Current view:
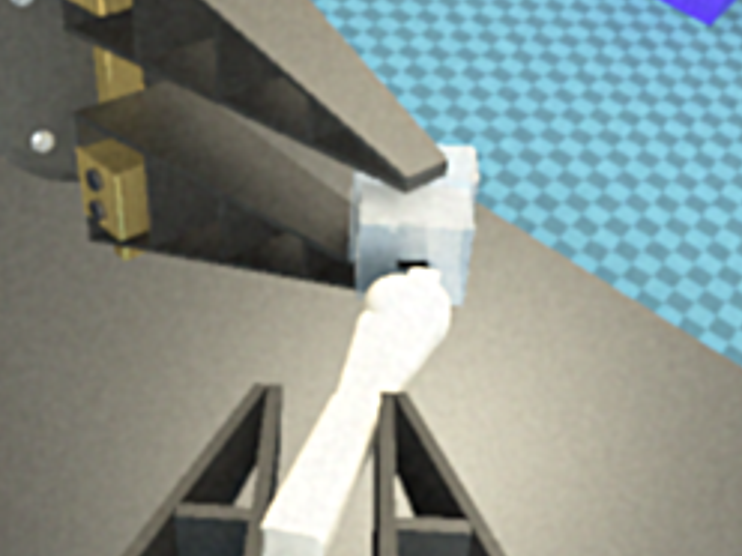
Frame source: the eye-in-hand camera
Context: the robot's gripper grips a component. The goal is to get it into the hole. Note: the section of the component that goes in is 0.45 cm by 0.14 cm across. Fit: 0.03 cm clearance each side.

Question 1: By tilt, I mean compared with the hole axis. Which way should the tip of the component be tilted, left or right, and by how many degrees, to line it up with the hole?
Left, 10 degrees
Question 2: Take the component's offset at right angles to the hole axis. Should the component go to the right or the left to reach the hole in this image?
The left
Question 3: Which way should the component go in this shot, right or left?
It should go left.
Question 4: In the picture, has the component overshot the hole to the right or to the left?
It has overshot to the right.
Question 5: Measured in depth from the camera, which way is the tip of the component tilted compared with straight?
Away from the camera
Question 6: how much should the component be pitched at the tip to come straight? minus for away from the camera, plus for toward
+16°
